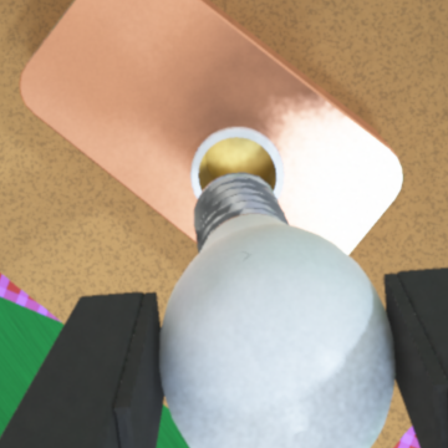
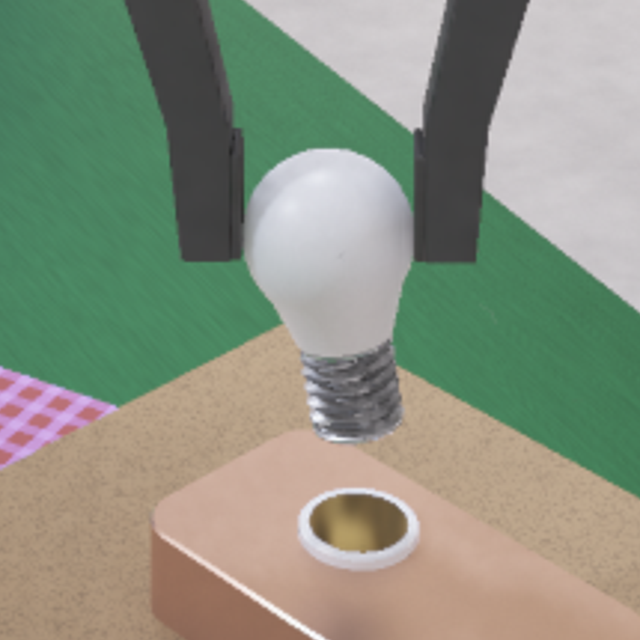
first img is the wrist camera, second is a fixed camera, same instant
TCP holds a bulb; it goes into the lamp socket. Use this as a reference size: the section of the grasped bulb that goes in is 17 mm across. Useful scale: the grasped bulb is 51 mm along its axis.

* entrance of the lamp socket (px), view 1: (237, 176)
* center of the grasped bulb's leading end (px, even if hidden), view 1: (236, 211)
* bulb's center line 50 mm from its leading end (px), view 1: (302, 441)
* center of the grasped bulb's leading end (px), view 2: (358, 424)
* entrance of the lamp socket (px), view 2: (358, 522)
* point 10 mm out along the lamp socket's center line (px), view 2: (360, 475)
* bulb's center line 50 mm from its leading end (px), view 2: (316, 159)
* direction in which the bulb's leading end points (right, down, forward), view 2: [0.16, 0.96, 0.22]
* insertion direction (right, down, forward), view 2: [-0.01, 0.93, 0.36]
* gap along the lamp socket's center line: 20.2 mm
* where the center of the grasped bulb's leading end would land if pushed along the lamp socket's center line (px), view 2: (355, 520)
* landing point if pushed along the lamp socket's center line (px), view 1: (240, 178)

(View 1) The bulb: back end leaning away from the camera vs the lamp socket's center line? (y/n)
yes

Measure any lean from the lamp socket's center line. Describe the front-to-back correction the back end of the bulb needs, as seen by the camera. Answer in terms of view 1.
Leaning toward the camera

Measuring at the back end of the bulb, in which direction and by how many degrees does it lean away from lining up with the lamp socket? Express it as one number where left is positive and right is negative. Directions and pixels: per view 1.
-11.5°

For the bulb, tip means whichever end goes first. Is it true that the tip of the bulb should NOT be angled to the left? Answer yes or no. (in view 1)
yes

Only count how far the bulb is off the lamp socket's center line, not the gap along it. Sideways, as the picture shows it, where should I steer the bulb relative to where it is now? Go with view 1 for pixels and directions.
Further left

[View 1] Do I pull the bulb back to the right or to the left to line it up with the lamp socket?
left

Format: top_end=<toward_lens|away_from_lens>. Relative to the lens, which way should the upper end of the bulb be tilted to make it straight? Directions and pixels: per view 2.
top_end=toward_lens

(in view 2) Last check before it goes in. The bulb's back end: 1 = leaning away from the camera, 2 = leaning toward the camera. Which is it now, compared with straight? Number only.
1
